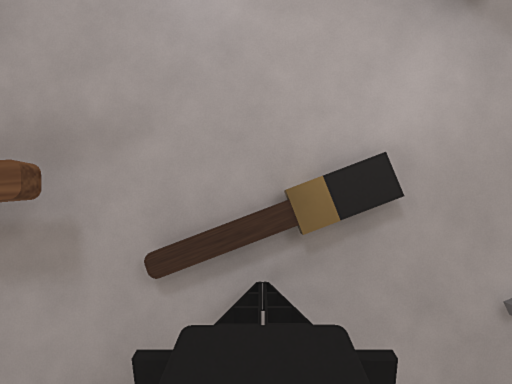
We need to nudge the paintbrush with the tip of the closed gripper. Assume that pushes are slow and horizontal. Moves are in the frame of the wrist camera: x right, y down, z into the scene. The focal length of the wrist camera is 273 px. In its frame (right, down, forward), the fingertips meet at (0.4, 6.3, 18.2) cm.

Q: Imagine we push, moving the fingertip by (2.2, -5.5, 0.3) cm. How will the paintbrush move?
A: It slides along with almost no turn.

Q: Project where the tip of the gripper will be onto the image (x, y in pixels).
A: (294, 202)

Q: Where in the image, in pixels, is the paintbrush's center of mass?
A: (285, 215)
